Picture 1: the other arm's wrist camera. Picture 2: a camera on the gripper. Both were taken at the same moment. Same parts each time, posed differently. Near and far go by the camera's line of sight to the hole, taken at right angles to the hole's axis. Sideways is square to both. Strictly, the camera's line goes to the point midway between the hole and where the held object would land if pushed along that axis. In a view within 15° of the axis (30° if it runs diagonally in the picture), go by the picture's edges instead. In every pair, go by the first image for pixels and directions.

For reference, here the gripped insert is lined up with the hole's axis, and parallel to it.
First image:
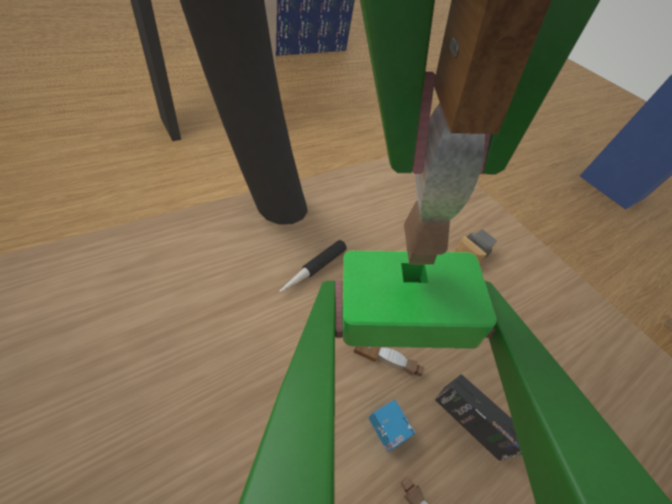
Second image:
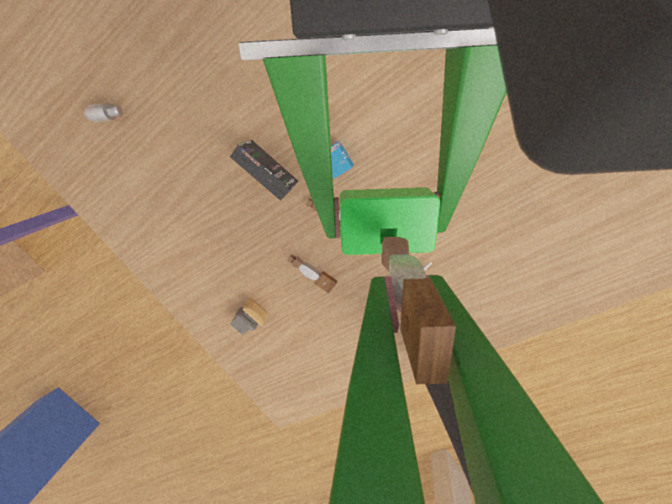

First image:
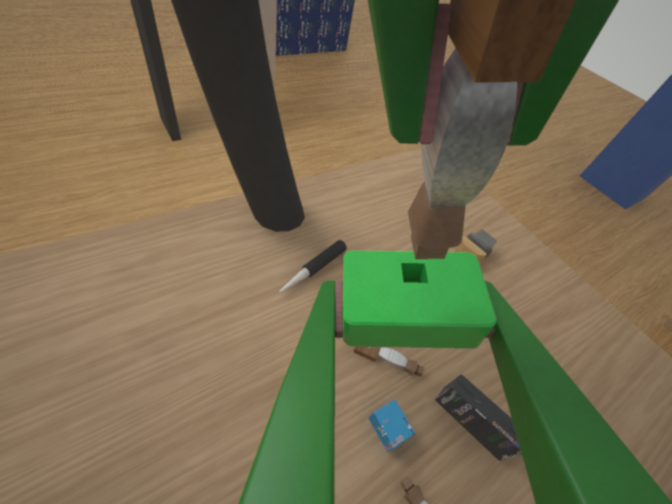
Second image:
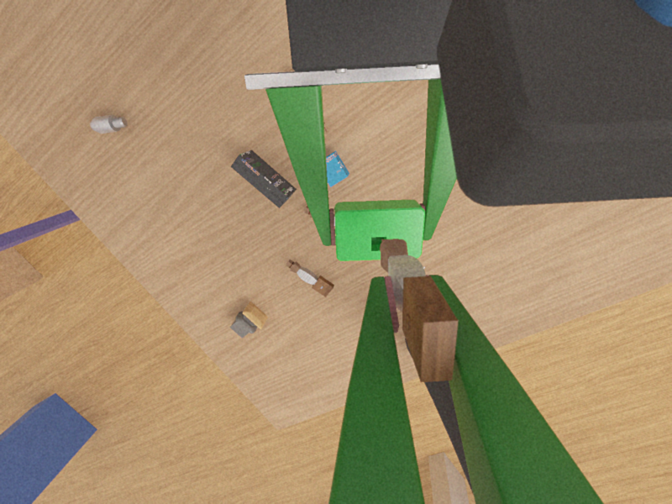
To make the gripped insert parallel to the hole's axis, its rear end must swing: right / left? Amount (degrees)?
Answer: 0°
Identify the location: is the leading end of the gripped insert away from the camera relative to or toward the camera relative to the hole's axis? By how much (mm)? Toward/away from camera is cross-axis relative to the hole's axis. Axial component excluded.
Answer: Toward, 9 mm
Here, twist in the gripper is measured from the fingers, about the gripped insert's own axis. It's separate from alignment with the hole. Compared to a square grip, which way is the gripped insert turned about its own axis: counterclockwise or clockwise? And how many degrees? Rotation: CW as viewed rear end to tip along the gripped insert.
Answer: Counterclockwise, 2°
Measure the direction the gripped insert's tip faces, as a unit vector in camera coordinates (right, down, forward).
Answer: [0.02, 0.63, 0.78]
